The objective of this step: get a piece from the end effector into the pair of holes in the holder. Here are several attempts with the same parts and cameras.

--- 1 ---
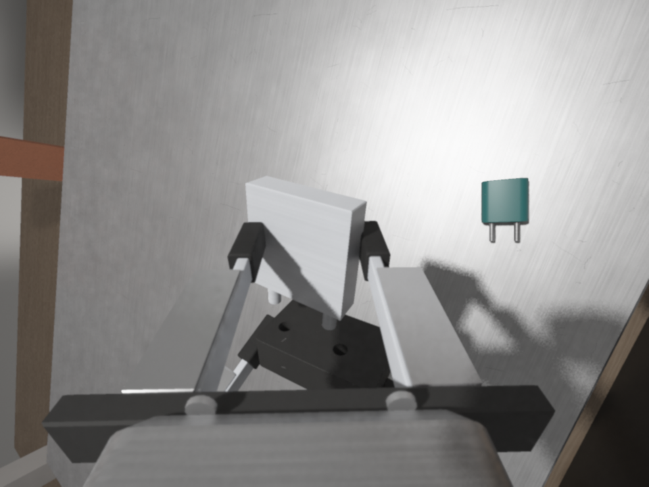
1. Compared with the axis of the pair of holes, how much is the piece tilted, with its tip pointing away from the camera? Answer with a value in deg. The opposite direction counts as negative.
1
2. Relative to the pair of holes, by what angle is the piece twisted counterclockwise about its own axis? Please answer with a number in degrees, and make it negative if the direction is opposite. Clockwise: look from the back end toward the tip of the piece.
-2
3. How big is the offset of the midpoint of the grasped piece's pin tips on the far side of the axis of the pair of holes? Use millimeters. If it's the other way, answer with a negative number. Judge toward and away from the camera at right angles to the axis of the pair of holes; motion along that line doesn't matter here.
4

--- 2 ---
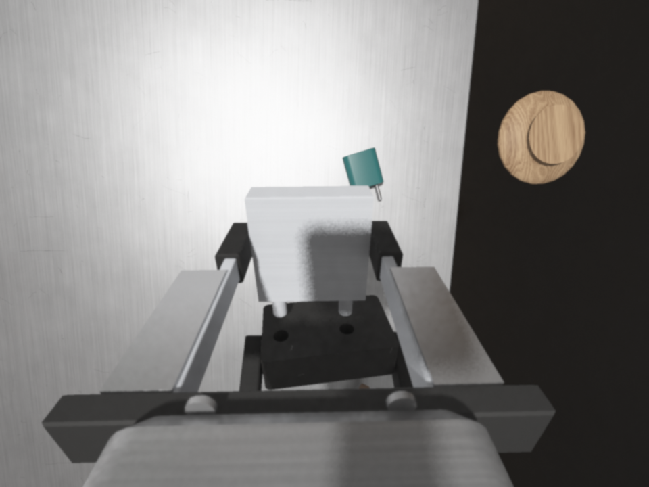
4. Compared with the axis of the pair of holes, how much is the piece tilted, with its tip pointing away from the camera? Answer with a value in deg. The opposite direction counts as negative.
0
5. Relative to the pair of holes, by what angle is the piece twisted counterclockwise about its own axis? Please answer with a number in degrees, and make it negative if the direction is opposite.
-7
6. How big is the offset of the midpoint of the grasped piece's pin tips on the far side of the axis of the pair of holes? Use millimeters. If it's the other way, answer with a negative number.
7

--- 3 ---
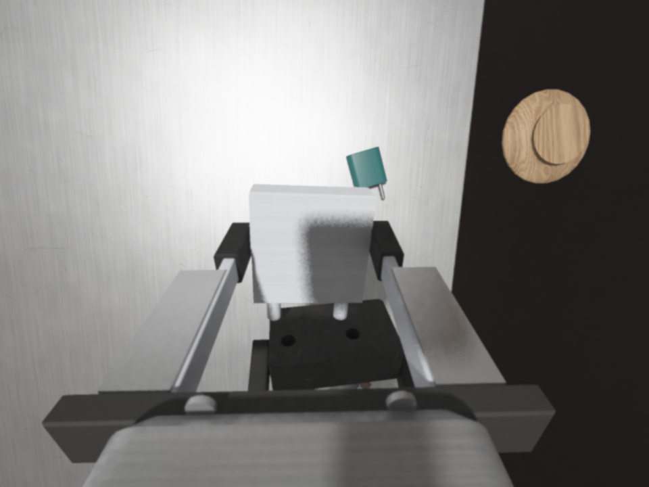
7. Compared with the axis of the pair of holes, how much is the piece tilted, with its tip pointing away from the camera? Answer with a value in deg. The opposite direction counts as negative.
-6
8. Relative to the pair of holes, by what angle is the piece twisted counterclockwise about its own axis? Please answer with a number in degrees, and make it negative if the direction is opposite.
-3
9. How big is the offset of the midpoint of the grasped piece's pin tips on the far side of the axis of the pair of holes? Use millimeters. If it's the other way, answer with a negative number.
4
